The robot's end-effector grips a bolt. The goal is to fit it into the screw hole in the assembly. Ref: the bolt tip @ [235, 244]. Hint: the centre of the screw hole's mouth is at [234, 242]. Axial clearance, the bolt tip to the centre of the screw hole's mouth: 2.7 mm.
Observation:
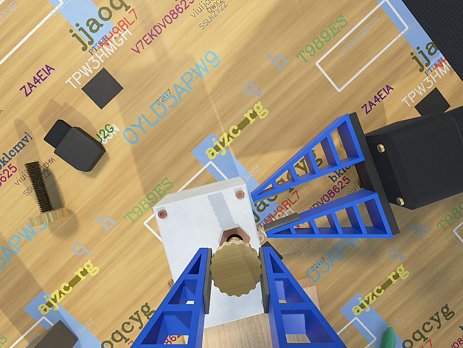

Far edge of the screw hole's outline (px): [236, 250]
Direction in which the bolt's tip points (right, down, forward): [0.01, 0.05, 1.00]
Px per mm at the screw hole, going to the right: 1.5
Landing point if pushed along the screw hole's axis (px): [234, 243]
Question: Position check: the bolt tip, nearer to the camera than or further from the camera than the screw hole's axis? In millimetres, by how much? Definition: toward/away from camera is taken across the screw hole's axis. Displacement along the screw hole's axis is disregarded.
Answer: Further, 0.4 mm
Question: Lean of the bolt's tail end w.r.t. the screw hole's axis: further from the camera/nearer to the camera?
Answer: Nearer
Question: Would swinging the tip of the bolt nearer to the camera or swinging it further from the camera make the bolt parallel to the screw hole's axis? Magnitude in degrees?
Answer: Nearer, 9°
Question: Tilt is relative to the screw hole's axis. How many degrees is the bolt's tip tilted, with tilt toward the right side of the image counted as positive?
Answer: 2°
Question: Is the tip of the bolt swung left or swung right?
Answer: It's swung right.
